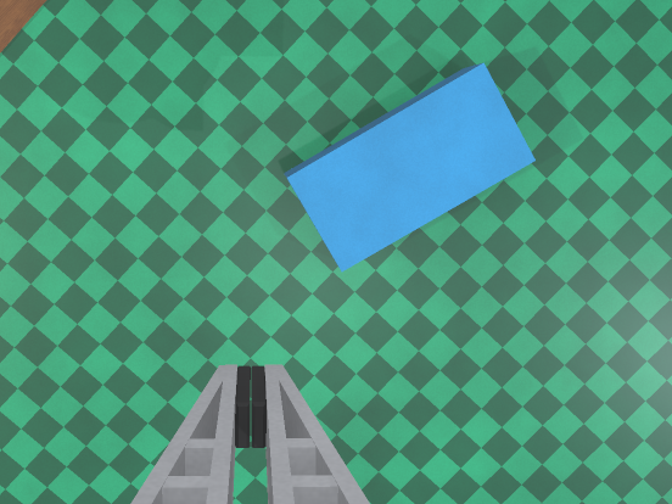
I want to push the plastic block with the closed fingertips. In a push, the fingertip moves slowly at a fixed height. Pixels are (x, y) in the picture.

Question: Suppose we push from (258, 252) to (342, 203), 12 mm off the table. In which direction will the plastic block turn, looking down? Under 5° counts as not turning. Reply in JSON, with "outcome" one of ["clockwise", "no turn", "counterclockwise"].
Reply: {"outcome": "no turn"}
